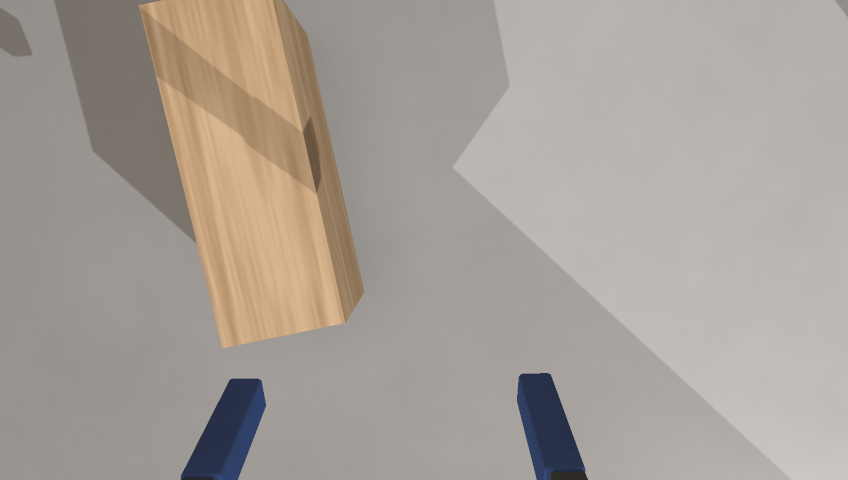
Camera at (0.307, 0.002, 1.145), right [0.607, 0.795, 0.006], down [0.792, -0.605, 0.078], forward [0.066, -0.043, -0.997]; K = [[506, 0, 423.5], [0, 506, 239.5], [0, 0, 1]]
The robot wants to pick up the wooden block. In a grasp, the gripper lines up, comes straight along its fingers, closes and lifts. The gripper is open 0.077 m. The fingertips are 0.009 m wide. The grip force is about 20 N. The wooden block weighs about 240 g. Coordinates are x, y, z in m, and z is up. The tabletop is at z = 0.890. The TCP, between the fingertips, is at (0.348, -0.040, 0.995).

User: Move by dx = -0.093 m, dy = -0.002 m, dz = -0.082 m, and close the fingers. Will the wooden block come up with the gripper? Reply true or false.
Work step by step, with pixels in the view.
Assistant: Open fingertips: (188, 168) and (358, 166)
Their height above the table: 0.023 m
Way in: clear.
The fingers overlap it by 0.046 m from their tips.
Width at the pads: 0.051 m
Once gripped, the pads press on it about 10° from head-on.
Weight: about 240 g
Center of mass: (270, 172)
The pads can hold that.
Answer: true
